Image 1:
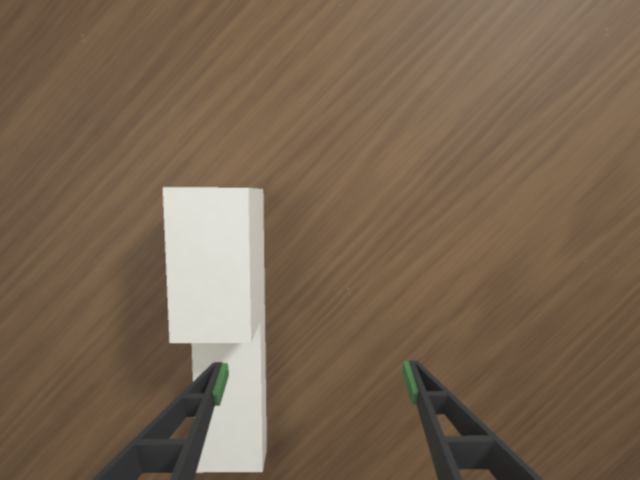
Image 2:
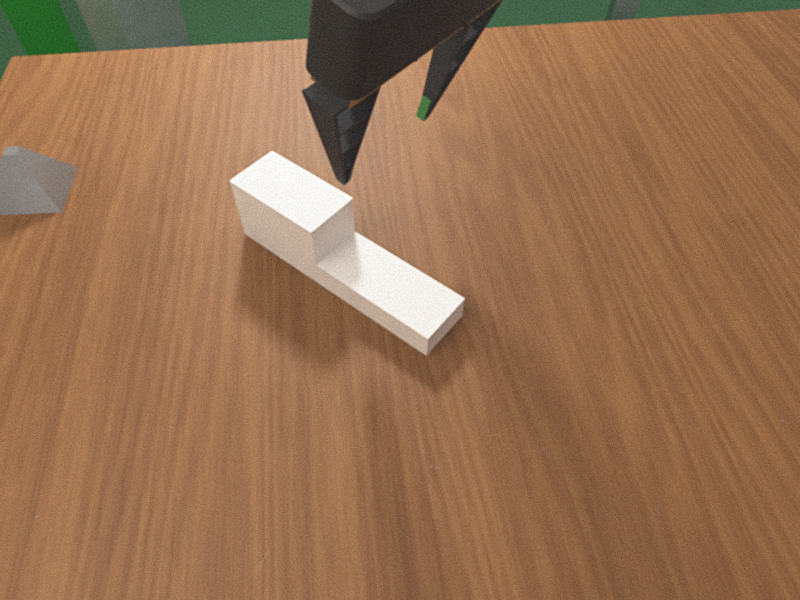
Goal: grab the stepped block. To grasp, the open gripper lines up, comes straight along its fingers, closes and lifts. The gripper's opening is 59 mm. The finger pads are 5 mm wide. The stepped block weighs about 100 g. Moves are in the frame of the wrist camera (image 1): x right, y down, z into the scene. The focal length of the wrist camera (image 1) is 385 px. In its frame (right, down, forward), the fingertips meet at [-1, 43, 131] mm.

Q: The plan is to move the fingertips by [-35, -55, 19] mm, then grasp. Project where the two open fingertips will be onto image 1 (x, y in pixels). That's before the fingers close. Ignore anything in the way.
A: [152, 210] and [303, 209]

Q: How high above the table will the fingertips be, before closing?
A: 33 mm

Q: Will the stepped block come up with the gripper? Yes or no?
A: Yes
